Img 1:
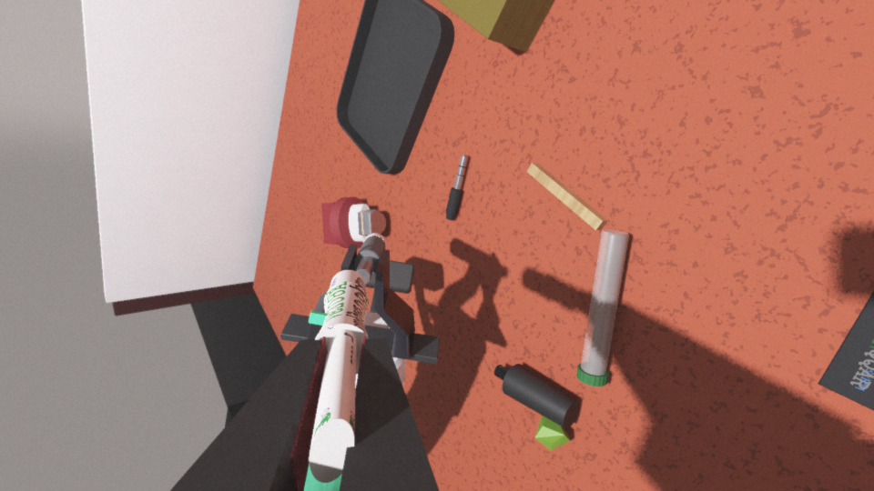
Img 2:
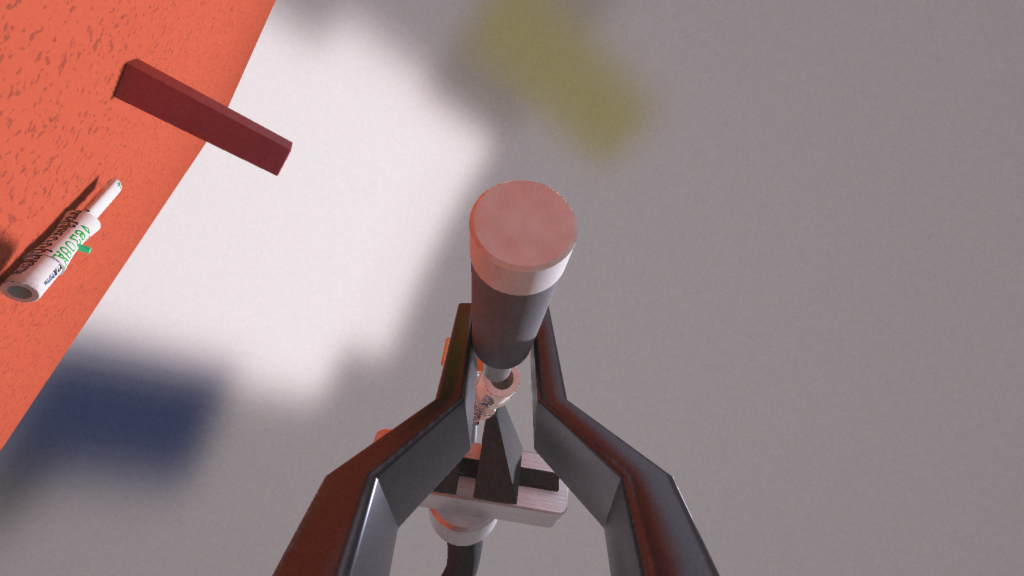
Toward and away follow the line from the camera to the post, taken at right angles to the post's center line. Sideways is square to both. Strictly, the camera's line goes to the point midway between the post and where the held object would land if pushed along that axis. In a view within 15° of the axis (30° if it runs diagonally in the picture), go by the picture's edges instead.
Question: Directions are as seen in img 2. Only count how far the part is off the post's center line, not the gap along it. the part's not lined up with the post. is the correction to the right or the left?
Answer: to the left
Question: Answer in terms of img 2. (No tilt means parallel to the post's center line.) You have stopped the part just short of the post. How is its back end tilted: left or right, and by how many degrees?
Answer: Left, 6°
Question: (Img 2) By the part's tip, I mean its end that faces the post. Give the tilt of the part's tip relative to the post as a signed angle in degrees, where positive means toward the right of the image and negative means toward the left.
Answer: +6°
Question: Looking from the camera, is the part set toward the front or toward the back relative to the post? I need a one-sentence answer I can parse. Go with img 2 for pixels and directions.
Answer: It is set toward the back.
